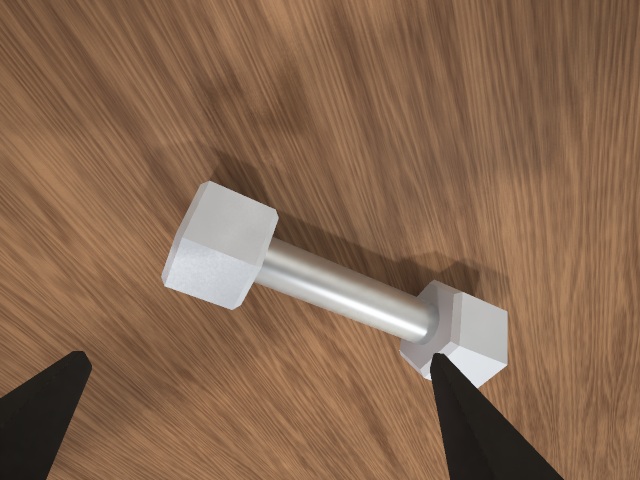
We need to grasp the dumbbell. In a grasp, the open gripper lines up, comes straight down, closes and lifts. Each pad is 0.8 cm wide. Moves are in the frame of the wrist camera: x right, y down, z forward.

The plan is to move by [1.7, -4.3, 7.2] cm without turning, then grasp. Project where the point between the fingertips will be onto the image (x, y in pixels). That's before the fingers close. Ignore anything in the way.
[319, 223]

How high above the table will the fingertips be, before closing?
1.5 cm

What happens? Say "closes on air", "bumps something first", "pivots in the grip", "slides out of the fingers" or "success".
bumps something first

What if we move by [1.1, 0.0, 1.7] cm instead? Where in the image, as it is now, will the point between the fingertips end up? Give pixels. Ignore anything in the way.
[299, 343]

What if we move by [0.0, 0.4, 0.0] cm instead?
[258, 374]
